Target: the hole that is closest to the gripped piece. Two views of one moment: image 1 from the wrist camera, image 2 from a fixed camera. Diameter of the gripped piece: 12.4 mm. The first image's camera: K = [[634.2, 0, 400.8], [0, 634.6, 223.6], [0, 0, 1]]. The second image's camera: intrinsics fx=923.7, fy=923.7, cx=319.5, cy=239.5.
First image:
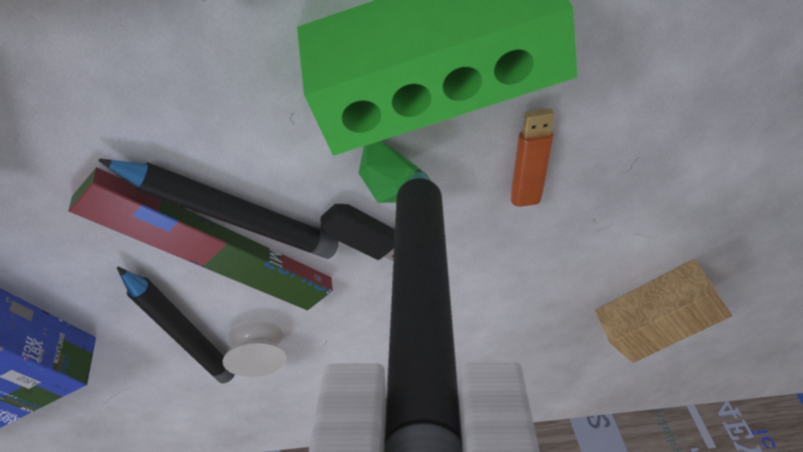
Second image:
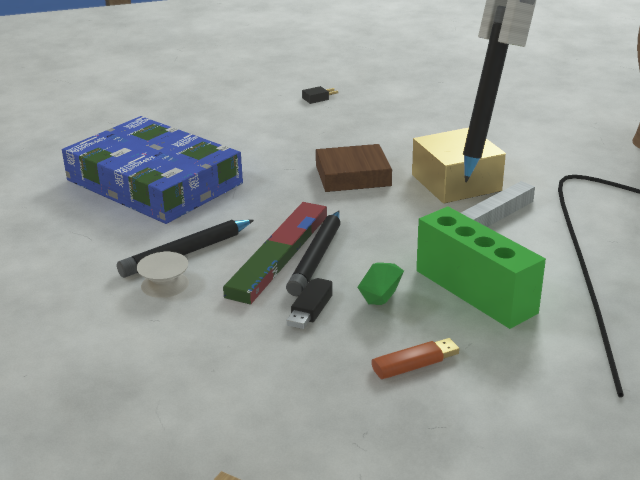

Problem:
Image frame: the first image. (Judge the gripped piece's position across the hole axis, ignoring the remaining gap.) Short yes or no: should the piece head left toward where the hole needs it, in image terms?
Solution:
No

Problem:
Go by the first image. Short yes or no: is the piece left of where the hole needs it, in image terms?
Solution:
Yes

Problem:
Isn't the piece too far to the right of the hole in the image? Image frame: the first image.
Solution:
No

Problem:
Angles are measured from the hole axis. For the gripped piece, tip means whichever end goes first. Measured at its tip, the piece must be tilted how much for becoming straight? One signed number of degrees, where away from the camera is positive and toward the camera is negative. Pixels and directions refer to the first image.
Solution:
-19°

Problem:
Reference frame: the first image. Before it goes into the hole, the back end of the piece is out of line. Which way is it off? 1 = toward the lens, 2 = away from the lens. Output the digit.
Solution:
1

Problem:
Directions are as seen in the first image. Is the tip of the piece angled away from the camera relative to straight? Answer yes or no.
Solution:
yes

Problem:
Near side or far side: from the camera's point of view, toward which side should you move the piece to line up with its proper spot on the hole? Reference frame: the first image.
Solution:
Far side

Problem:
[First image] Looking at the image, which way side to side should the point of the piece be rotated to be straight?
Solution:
Left

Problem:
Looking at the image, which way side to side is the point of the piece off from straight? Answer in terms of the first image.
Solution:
Right
